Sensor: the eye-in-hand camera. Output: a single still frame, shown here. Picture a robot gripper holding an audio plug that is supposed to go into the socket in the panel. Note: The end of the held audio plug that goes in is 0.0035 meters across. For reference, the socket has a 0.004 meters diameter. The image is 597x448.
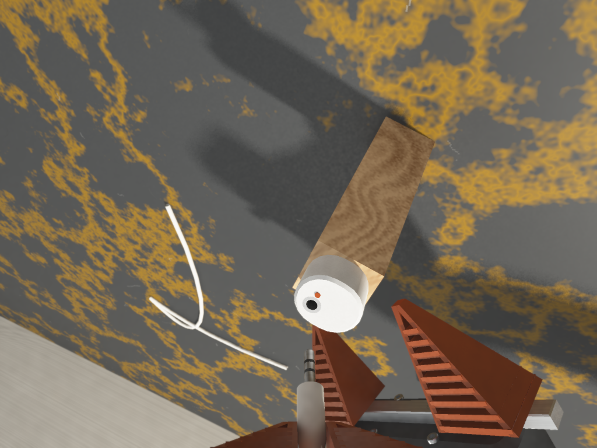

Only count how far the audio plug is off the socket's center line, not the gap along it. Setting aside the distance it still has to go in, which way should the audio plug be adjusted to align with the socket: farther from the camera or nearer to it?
Nearer
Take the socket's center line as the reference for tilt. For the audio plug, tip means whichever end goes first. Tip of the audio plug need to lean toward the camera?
No
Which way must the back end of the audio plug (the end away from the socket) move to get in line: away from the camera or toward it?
Toward it
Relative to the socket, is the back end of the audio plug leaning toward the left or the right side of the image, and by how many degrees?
Toward the right side, 19 degrees
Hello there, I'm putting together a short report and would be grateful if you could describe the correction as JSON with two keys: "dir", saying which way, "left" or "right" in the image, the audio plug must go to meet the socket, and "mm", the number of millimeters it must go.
{"dir": "left", "mm": 5}
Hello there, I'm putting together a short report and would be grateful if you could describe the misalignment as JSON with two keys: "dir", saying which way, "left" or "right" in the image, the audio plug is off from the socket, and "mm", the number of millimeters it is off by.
{"dir": "right", "mm": 5}
